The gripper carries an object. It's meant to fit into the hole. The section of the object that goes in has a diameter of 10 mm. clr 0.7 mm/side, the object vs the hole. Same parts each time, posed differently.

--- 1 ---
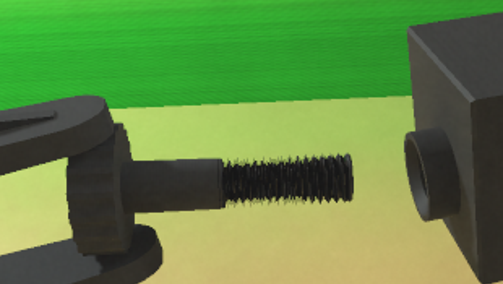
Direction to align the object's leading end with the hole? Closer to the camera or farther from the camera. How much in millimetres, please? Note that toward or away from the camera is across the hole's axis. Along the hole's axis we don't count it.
4 mm closer
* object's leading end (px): (350, 177)
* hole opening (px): (416, 177)
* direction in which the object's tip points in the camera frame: [0.97, -0.04, 0.25]
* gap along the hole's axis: 12 mm

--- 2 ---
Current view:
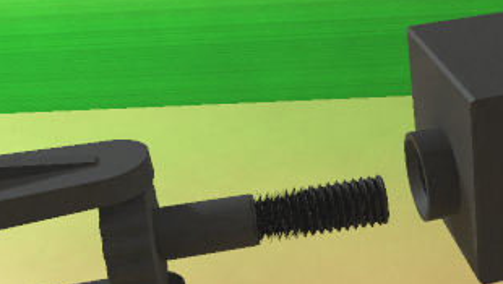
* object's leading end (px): (383, 199)
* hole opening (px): (416, 177)
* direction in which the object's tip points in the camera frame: [0.95, -0.14, 0.27]
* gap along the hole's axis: 7 mm

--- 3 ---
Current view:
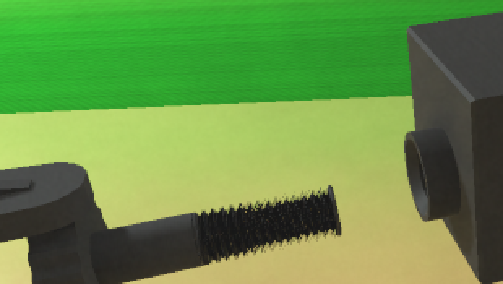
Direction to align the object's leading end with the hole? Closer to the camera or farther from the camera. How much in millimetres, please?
5 mm farther
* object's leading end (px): (336, 210)
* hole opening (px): (416, 177)
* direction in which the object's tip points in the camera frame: [0.96, -0.19, 0.21]
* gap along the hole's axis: 17 mm

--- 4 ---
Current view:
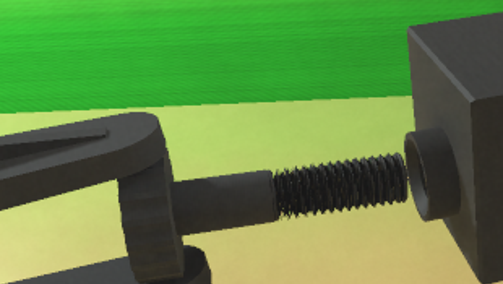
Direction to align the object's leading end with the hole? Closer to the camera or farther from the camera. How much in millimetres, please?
3 mm farther
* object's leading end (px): (402, 177)
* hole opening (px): (416, 177)
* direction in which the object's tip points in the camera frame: [0.95, -0.13, 0.28]
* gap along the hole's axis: 3 mm

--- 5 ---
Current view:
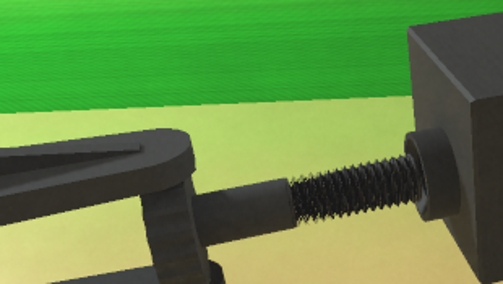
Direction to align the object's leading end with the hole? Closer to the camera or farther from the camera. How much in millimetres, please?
0 mm
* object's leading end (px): (415, 177)
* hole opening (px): (416, 177)
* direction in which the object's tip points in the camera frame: [0.95, -0.19, 0.24]
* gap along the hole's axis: 0 mm

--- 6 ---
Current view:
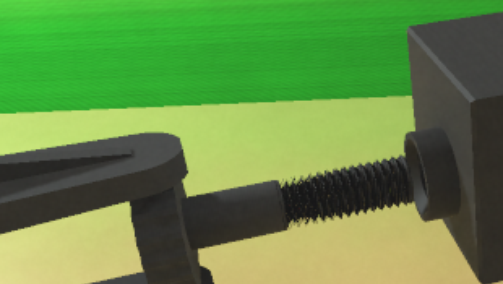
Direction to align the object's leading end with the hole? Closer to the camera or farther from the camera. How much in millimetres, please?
0 mm
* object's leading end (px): (407, 179)
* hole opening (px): (416, 177)
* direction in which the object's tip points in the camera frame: [0.95, -0.19, 0.25]
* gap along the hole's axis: 2 mm

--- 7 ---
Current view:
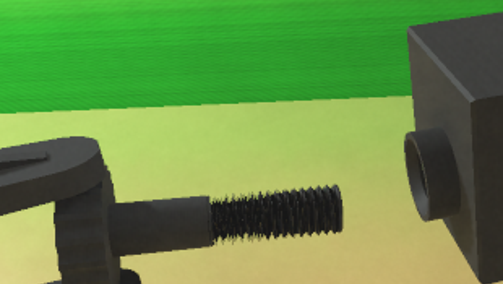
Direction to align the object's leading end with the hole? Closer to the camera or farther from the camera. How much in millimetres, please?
5 mm closer
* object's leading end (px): (339, 208)
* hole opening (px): (416, 177)
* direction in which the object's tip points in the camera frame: [0.95, -0.08, 0.31]
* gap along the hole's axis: 15 mm

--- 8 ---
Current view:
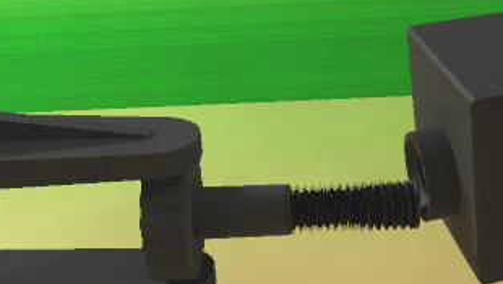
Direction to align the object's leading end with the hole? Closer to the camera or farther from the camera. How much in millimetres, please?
0 mm
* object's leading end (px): (417, 204)
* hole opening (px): (416, 177)
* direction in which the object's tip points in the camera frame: [0.98, -0.03, 0.18]
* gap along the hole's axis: 1 mm
